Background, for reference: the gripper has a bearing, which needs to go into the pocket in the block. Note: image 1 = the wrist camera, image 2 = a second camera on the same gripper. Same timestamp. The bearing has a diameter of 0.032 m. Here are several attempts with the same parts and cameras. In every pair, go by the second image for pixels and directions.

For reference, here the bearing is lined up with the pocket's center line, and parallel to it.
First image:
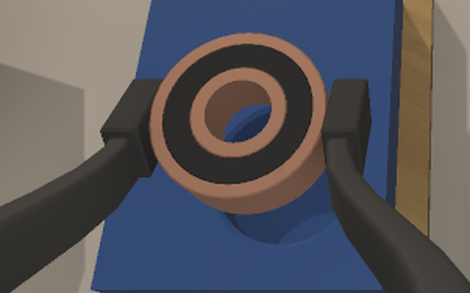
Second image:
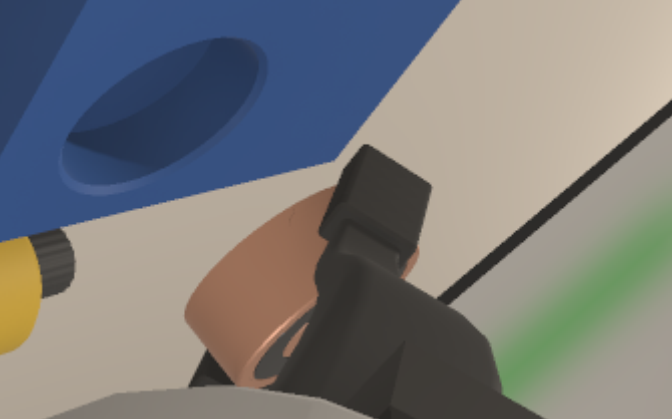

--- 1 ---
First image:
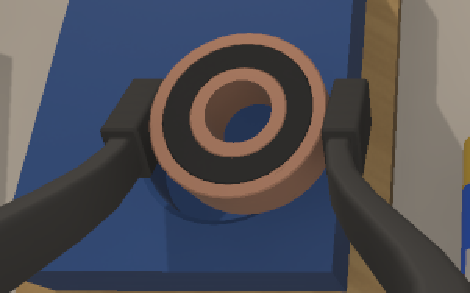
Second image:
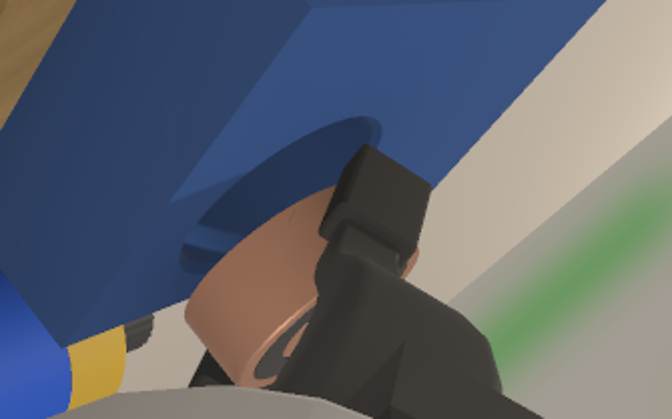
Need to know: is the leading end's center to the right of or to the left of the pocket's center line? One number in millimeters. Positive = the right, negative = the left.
-5.7
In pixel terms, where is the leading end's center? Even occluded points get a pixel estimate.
(282, 254)
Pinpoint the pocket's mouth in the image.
(286, 196)
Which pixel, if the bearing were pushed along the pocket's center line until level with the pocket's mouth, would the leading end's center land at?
(259, 227)

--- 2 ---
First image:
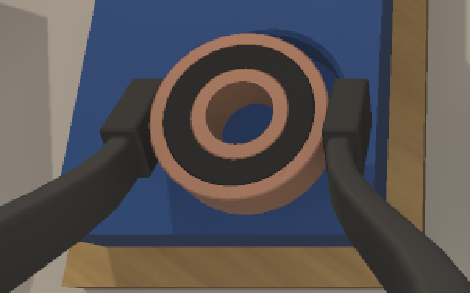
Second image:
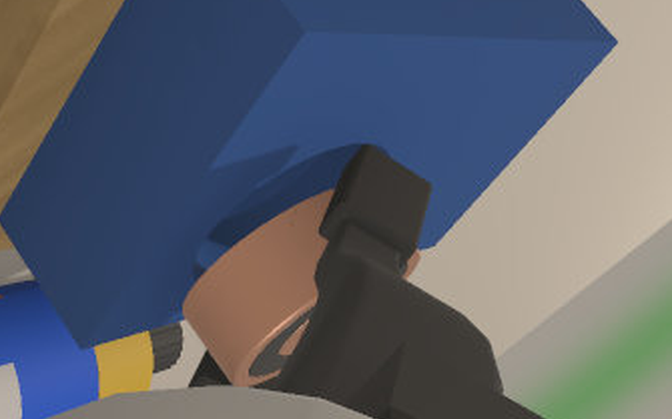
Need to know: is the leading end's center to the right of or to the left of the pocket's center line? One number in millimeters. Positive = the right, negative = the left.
-4.7
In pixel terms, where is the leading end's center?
(283, 252)
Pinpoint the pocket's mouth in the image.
(297, 217)
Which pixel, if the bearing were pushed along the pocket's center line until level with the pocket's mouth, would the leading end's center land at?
(262, 224)

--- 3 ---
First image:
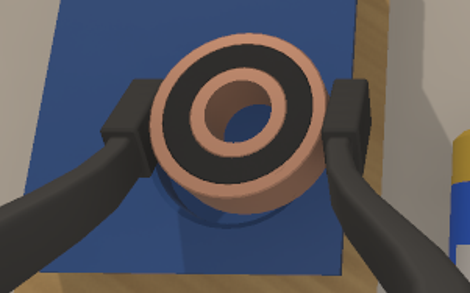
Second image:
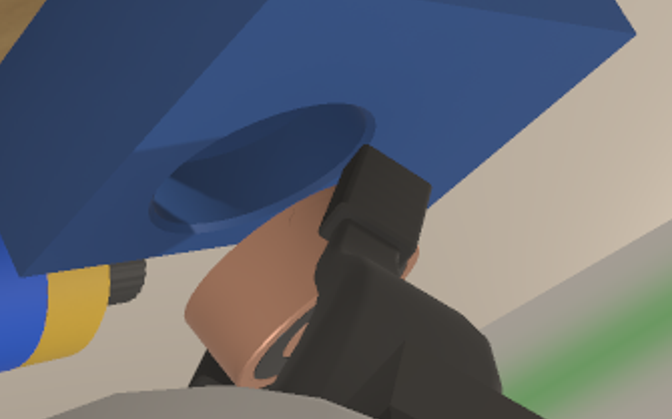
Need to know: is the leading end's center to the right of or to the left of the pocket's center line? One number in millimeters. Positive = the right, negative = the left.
-3.6
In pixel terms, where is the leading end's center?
(282, 254)
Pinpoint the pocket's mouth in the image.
(268, 171)
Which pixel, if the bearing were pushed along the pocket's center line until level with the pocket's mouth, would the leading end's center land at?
(250, 191)

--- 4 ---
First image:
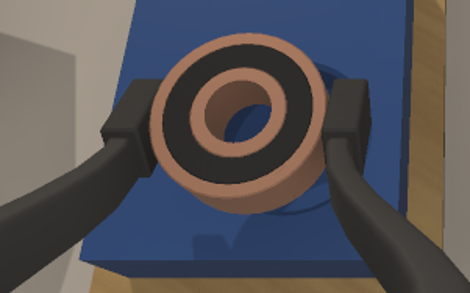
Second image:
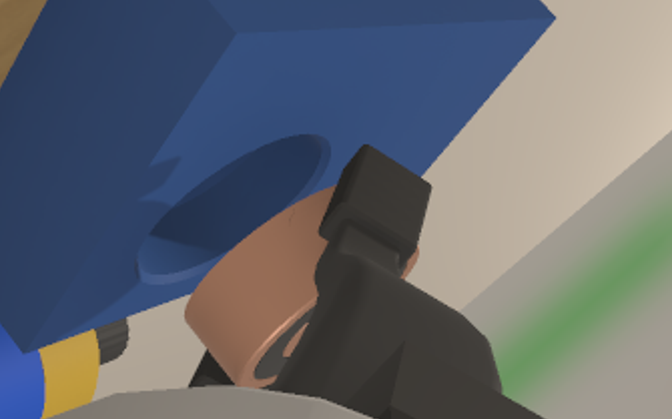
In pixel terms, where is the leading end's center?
(282, 254)
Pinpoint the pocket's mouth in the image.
(238, 210)
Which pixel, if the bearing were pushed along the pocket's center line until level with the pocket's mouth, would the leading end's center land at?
(234, 196)

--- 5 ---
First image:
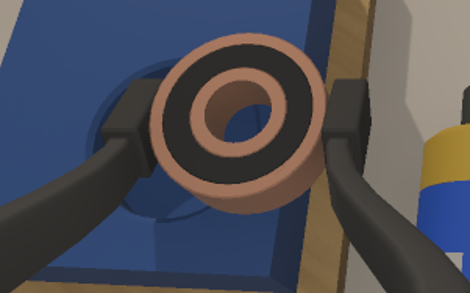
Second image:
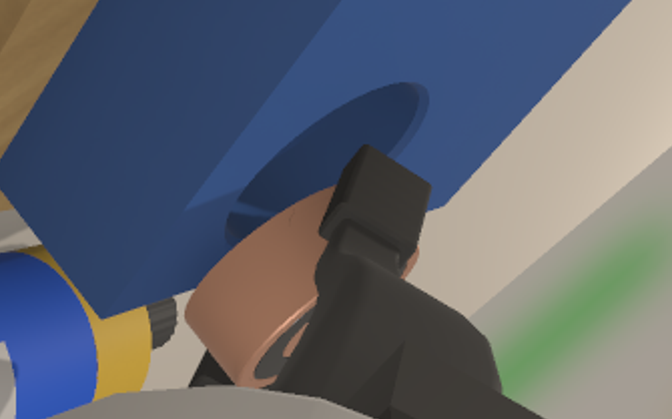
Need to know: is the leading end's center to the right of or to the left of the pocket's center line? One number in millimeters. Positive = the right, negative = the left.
-13.2
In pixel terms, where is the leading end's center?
(282, 254)
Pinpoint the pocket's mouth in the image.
(332, 167)
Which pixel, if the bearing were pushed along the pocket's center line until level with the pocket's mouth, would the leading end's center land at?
(272, 243)
